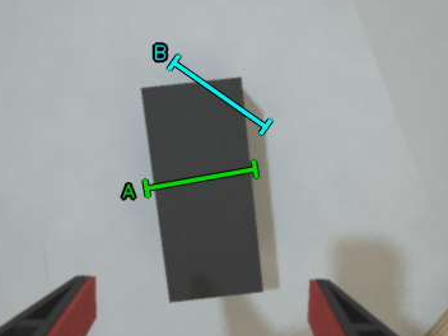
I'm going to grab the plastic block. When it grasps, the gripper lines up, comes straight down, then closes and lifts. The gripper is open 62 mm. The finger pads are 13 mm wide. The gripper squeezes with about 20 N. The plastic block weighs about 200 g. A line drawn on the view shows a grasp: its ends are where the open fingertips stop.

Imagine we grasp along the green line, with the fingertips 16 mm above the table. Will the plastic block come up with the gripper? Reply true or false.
true
